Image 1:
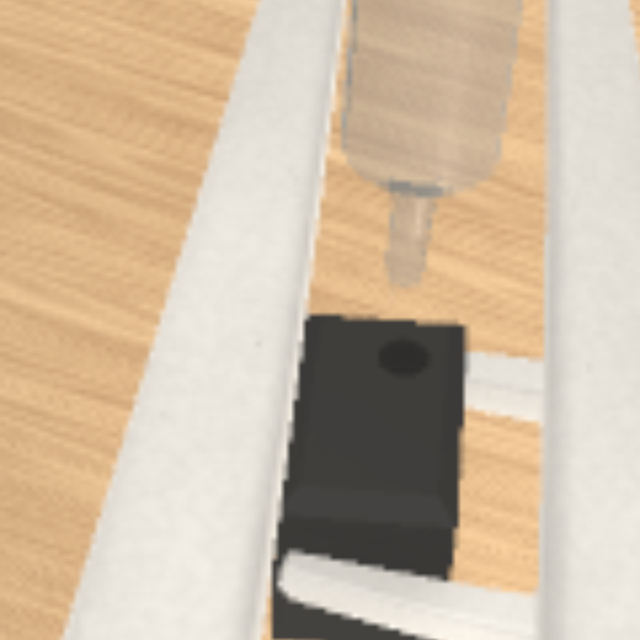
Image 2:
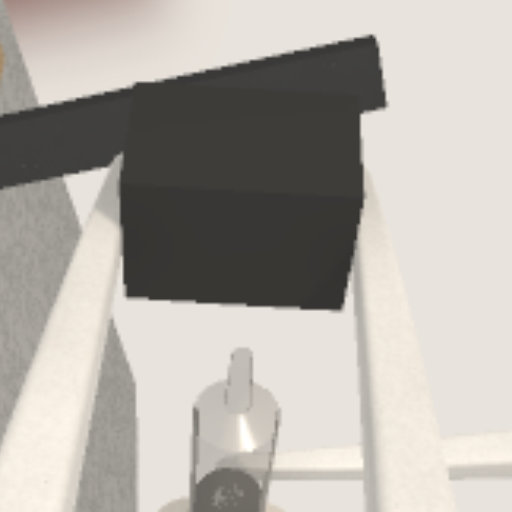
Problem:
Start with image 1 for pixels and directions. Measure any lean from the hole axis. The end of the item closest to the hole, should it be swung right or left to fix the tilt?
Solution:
It should be swung right.

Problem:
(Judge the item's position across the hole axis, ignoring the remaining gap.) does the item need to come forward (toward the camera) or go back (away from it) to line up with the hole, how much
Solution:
back, 9 mm
